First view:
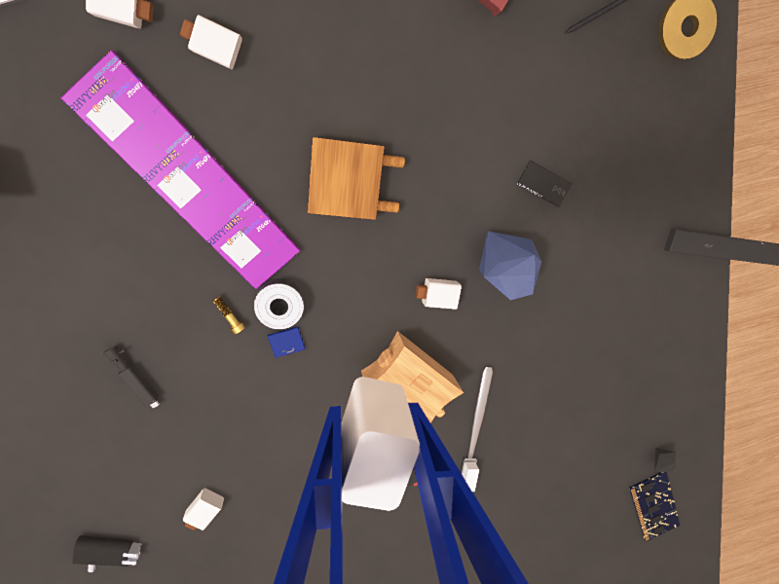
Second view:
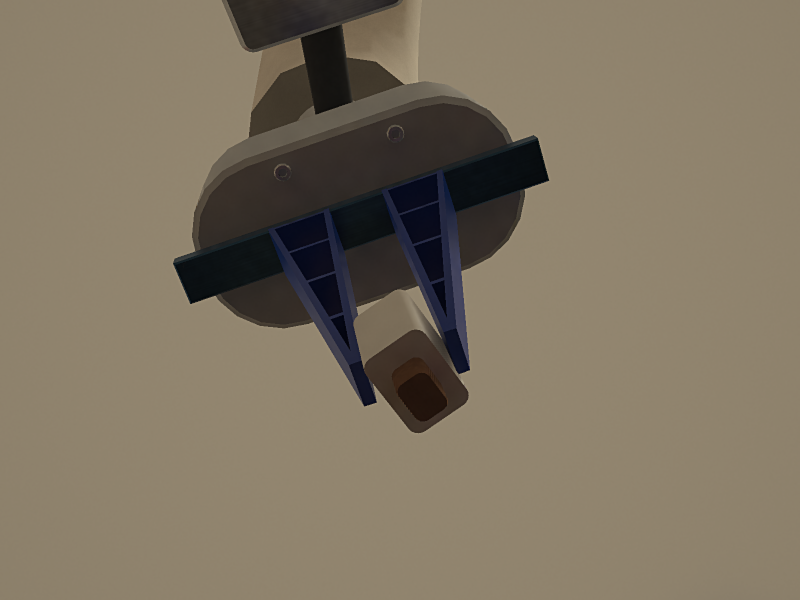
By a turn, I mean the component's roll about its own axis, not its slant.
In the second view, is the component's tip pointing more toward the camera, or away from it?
Toward
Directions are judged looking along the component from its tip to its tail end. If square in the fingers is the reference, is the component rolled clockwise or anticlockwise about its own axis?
Anticlockwise
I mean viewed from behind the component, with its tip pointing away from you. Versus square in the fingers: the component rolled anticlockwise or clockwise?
Clockwise
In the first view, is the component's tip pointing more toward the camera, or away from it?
Away
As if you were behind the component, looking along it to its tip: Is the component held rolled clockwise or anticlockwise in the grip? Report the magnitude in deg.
Clockwise, 17 deg
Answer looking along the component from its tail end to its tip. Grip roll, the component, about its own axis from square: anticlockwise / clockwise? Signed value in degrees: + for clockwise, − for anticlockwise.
17
